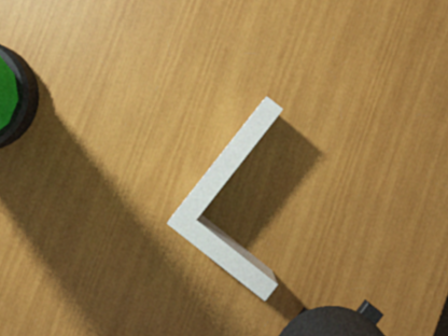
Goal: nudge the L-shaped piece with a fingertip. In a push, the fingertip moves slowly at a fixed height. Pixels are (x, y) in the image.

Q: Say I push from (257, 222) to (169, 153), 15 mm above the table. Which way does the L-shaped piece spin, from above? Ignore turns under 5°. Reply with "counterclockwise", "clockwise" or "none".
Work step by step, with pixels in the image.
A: In the image, it goes mostly left.
The center of mass is at (226, 199).
The push's line passes through the center of mass.
Pushing left, through the center of mass, slides it with almost no turn.
Answer: none
